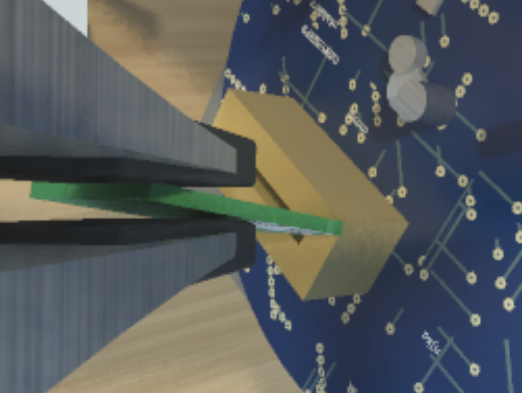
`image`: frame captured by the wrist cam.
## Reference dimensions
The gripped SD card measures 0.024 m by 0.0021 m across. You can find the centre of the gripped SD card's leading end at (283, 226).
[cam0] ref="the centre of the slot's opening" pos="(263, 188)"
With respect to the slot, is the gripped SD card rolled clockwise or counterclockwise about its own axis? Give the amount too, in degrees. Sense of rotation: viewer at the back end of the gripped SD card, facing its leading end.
38° counterclockwise

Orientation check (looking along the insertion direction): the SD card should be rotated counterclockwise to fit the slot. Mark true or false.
False

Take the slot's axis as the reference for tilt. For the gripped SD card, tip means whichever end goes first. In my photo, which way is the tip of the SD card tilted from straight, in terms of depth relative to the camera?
Away from the camera

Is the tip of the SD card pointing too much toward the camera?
No

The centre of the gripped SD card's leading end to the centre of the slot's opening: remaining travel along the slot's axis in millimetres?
1.6 mm

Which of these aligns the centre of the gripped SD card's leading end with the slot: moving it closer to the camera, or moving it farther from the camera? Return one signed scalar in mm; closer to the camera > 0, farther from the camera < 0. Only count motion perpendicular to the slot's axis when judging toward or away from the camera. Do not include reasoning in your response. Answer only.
-7.1

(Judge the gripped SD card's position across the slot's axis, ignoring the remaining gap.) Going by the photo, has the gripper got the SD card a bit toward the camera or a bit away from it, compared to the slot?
A bit toward the camera, 7.1 mm.

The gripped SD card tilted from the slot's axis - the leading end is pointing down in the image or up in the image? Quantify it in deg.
9° down

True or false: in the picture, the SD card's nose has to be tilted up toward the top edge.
True

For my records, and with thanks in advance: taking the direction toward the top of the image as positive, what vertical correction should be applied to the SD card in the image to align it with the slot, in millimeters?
+5.9 mm

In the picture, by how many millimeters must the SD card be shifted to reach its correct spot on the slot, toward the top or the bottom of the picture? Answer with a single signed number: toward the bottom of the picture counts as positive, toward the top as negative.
-5.9 mm

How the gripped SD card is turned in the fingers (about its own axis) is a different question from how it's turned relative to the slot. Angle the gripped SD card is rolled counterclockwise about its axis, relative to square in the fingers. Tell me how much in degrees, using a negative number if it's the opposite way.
0

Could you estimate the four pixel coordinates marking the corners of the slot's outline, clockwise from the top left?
(231, 137), (307, 230), (299, 245), (225, 151)

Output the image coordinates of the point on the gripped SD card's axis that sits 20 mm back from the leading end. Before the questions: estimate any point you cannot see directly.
(172, 206)

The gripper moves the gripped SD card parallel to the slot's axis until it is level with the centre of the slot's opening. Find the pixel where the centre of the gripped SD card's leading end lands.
(291, 226)

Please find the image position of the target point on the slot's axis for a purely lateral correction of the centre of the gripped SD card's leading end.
(255, 188)
